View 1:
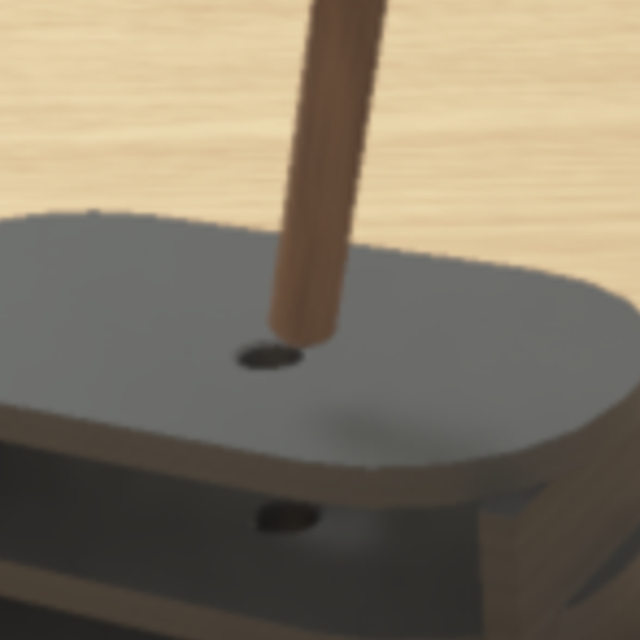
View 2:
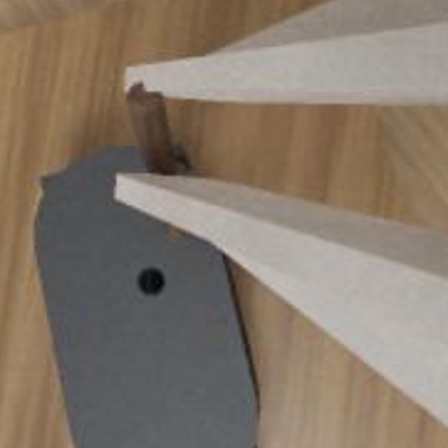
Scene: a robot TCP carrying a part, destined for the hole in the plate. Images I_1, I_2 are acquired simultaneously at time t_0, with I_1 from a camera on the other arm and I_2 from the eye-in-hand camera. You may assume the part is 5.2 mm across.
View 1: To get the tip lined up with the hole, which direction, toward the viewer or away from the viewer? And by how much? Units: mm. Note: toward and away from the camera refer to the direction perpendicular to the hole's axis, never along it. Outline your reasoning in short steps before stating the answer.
Tip at (300, 332), hole at (270, 354)
Gap along the axis ≈ 6.7 mm
Pushed straight in, it lands at (308, 412)
Its miss has a component of 61.6 px toward the viewer
Scale that way ≈ 5.25 px/mm
Offset = 61.6 / 5.25 = 11.7 mm
So: Away, 11.7 mm
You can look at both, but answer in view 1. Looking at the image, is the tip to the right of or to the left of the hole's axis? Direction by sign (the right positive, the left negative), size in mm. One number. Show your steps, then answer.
Tip at (300, 332), hole at (270, 354)
Gap along the axis ≈ 6.7 mm
Pushed straight in, it lands at (308, 412)
Its miss has a component of 31.9 px to the right
Scale that way ≈ 12.64 px/mm
Offset = 31.9 / 12.64 = 2.5 mm
So: 2.5
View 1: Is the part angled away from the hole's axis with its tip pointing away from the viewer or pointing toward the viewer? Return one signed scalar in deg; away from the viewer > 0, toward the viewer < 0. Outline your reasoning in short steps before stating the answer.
If it were straight, the part would be seen about 67° from end-on
It's seen about 55° from end-on
Its rear end leans 67 - 55 = 12° toward the viewer, so its tip points away from the viewer
So: 12
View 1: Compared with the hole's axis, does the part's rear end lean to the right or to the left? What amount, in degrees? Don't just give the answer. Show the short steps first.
Tip at (300, 332)
20 mm back along its center line: (334, 100)
If it were straight, that would be at (277, 74)
The difference has a component of 53.5 px to the right
At about 14.13 px/mm, that's 53.5 / 14.13 = 3.8 mm
Its rear end leans asin(3.8 / 20) = 11° that way, so its tip points to the left
So: Right, 11°
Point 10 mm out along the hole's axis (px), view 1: (259, 238)
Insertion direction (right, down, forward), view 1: [0.07, 0.86, 0.50]
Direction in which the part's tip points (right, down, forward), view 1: [-0.13, 0.73, 0.67]
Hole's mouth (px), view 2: (151, 281)
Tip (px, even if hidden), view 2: (177, 230)
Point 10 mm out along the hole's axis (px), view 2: (144, 281)
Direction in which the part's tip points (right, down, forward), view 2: [0.16, 0.44, 0.89]
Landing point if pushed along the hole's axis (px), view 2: (180, 232)
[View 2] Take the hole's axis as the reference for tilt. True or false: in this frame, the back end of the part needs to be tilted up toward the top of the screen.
False
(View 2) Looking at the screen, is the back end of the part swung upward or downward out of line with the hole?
upward
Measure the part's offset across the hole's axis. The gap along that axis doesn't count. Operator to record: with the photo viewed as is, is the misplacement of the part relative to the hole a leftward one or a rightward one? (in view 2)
Rightward
